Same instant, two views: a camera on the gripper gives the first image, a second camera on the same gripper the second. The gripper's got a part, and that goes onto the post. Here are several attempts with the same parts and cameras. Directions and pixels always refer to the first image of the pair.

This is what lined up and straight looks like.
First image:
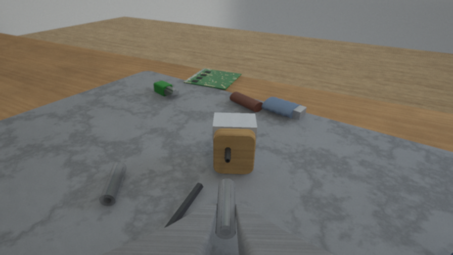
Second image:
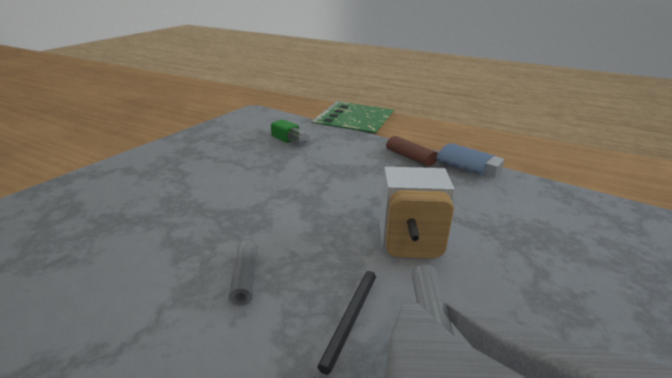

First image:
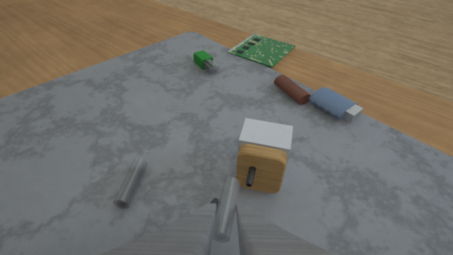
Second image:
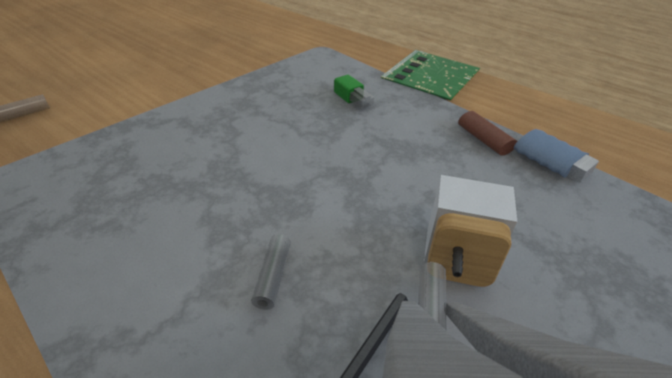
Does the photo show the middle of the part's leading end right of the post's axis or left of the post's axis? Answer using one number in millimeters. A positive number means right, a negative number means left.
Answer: -10.5
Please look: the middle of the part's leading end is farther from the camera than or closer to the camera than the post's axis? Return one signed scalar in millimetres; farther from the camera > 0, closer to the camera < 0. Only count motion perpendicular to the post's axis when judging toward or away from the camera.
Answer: -0.9
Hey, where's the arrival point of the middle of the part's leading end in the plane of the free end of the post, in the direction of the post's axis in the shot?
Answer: [232, 179]

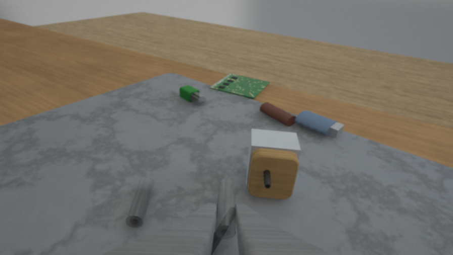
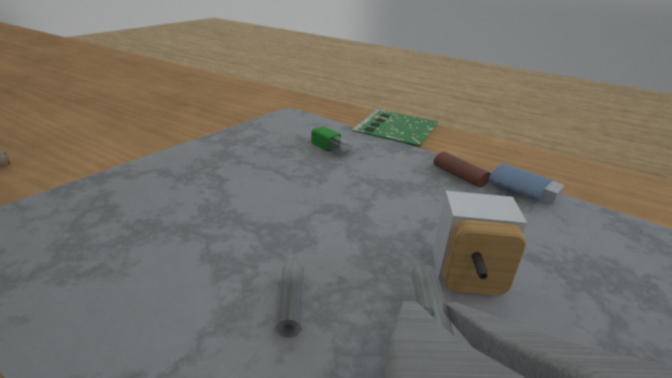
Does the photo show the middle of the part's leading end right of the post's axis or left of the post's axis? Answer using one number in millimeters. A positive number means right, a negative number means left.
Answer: -25.4
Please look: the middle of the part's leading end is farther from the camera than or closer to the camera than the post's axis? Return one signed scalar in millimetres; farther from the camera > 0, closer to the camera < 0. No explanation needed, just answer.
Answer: -2.7
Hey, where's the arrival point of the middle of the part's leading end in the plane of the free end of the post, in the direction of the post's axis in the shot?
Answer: [227, 181]

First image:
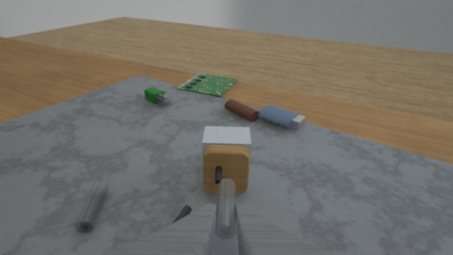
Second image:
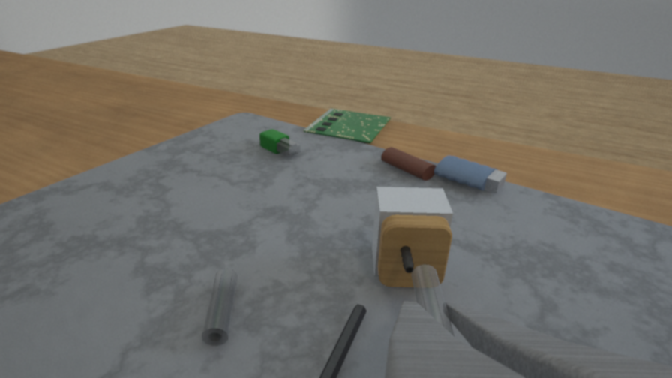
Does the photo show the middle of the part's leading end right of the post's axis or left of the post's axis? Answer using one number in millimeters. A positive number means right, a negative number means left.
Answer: 5.6
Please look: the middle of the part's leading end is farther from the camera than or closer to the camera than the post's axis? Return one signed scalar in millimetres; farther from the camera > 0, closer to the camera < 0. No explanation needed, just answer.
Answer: -0.6
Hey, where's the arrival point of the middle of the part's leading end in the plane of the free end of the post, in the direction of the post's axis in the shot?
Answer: [226, 181]

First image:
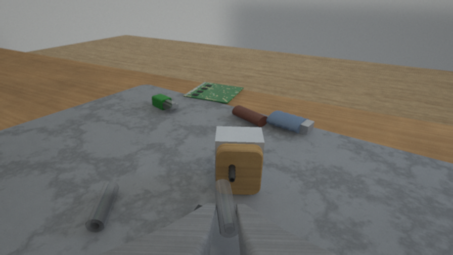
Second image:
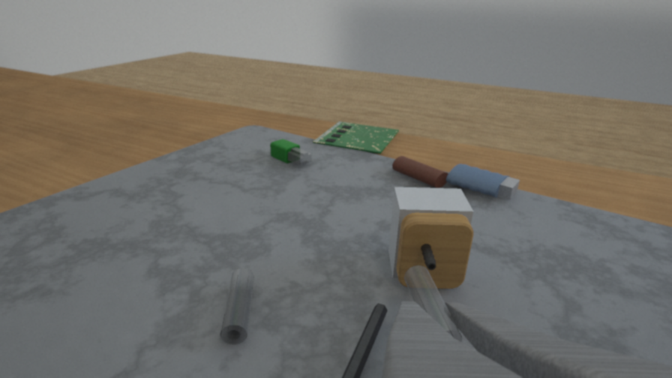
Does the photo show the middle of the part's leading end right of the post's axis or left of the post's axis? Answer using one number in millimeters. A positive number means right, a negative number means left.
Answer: -6.2
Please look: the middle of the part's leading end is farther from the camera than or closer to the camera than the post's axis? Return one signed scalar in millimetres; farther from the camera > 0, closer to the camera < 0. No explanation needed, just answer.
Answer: 3.9
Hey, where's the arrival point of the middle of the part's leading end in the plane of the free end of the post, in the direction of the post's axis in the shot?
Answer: [221, 184]

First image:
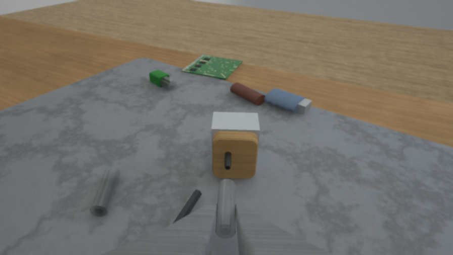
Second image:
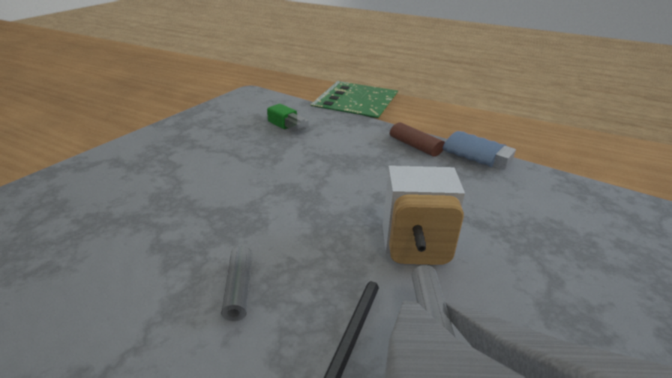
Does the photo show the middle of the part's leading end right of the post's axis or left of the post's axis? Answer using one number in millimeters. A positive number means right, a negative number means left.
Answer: -0.2
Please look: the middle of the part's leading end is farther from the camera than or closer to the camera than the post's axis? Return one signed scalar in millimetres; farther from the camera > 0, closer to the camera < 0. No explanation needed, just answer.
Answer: 4.7
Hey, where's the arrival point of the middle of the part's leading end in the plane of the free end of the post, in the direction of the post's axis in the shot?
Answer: [227, 173]
